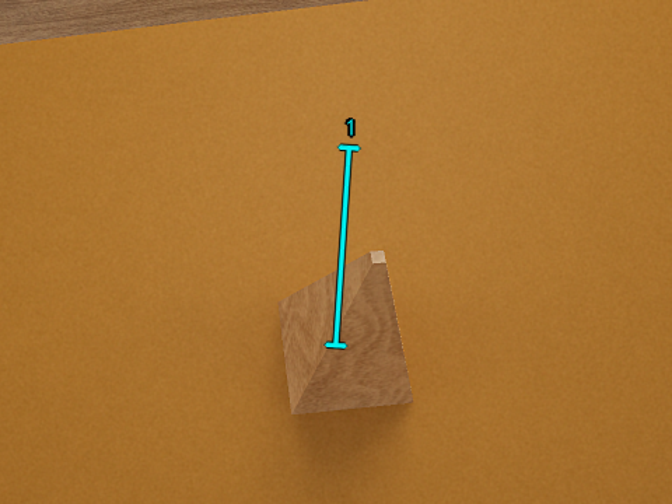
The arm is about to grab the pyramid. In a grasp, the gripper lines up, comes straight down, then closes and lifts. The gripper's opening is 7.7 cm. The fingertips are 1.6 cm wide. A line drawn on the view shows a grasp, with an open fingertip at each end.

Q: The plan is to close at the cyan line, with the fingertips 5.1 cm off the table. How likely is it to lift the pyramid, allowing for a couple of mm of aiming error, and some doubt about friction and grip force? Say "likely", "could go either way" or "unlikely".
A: likely
